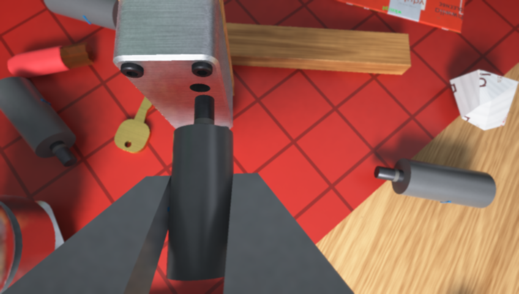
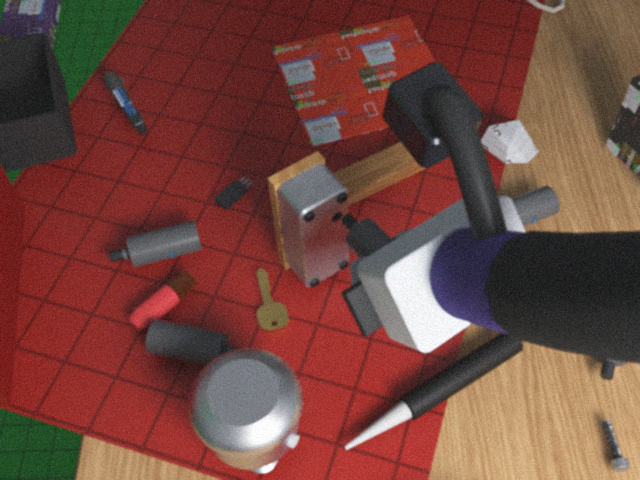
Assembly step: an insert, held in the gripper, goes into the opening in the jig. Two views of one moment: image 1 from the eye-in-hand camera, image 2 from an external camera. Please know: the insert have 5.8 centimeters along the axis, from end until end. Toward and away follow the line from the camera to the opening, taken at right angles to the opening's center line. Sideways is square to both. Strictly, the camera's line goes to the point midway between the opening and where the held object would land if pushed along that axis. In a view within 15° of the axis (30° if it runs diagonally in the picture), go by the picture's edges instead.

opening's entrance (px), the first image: [200, 88]
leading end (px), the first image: [204, 99]
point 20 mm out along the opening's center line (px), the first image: [199, 139]
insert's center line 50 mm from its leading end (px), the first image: [201, 245]
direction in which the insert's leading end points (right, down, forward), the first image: [-0.04, -0.96, 0.28]
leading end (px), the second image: [346, 218]
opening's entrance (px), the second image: [336, 217]
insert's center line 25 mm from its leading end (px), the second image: [373, 245]
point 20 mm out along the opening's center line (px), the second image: [357, 239]
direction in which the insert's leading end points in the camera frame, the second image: [-0.57, -0.62, 0.54]
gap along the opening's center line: 5.8 mm
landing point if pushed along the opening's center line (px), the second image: [340, 211]
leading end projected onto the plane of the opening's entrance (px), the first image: [204, 84]

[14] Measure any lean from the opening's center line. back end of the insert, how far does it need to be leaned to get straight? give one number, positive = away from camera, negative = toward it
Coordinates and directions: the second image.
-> +3°

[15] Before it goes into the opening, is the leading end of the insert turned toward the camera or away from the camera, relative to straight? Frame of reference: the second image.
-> away

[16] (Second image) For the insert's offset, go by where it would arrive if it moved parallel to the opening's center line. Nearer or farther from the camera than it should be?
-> nearer

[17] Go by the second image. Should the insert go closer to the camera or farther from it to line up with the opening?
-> Farther

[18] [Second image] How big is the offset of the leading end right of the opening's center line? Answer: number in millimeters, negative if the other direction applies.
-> 3.4

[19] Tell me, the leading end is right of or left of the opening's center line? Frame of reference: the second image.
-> right

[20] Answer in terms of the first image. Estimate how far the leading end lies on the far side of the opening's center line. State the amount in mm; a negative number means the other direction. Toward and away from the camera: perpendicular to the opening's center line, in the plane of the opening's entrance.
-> -3.6

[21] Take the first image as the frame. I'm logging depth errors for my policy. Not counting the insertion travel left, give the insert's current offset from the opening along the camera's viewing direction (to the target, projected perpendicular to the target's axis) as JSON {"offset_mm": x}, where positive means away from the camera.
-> {"offset_mm": -3.6}
